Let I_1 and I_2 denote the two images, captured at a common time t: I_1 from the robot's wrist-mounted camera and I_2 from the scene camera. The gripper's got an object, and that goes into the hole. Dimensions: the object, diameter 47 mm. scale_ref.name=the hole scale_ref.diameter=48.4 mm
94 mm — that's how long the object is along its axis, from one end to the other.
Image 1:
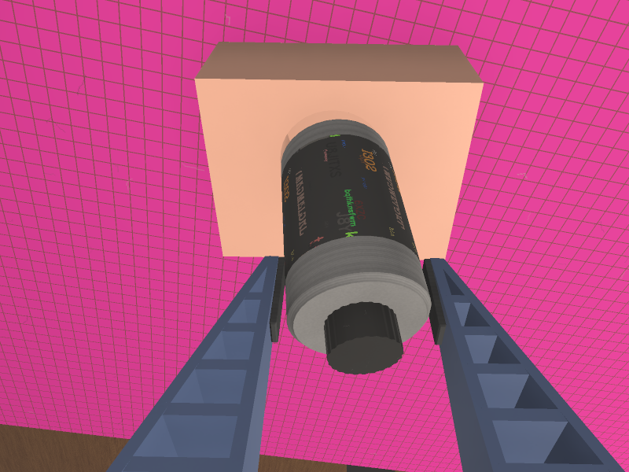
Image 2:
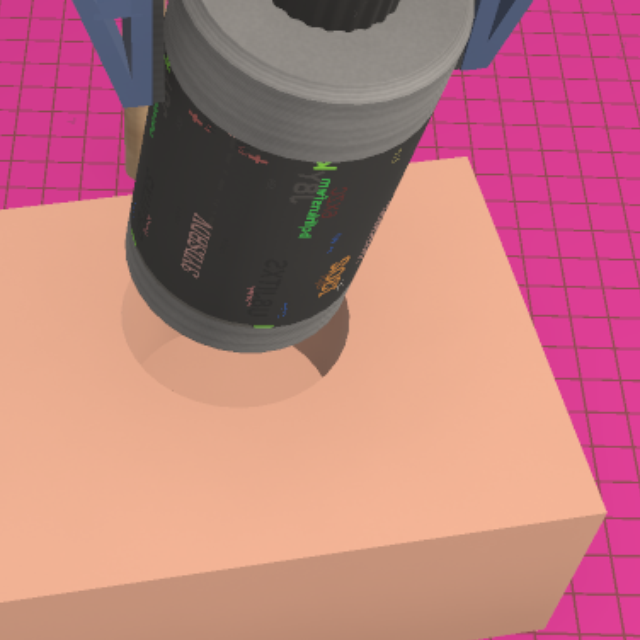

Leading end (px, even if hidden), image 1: (334, 163)
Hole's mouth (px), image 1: (332, 160)
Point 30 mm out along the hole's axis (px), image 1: (332, 195)
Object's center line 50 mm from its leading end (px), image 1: (348, 248)
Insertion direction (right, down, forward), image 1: [0.02, -0.62, 0.78]
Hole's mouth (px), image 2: (235, 313)
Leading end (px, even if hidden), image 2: (237, 257)
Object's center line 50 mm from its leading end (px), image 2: (287, 103)
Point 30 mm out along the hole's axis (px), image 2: (241, 217)
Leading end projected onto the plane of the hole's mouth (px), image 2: (235, 294)
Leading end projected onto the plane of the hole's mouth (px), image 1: (334, 150)
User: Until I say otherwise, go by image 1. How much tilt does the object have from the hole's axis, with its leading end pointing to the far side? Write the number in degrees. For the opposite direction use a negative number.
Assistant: -10
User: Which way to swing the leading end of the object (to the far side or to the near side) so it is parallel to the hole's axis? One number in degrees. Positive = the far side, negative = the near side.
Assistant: 10
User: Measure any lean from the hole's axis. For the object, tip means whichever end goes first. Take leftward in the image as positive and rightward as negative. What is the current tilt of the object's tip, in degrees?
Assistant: 6°
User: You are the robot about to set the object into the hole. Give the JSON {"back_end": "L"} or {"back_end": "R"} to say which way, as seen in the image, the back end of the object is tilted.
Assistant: {"back_end": "R"}
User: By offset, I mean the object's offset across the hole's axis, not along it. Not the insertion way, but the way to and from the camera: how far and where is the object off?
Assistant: 5.2 mm too close to the camera
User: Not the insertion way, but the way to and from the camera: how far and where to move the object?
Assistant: 5.2 mm farther from the camera
